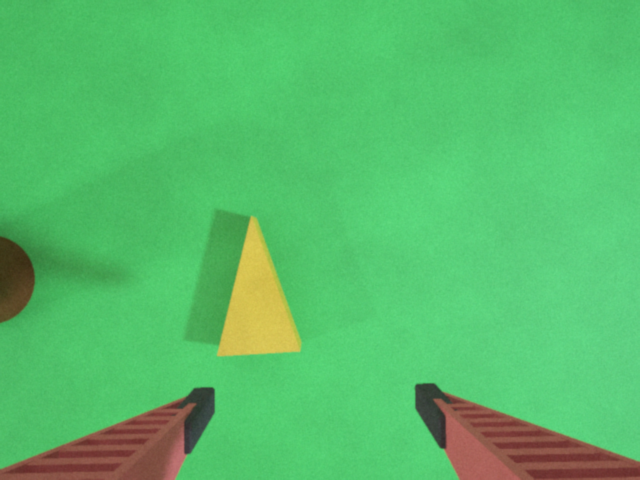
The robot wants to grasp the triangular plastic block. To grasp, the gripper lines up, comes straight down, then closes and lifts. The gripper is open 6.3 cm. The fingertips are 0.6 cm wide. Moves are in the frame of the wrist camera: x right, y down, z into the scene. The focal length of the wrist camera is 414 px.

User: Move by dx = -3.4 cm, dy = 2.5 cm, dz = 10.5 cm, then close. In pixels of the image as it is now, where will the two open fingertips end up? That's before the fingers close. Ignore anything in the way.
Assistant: [201, 372] and [312, 370]

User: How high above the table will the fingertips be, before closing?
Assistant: 1.3 cm

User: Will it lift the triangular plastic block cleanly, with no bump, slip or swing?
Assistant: No
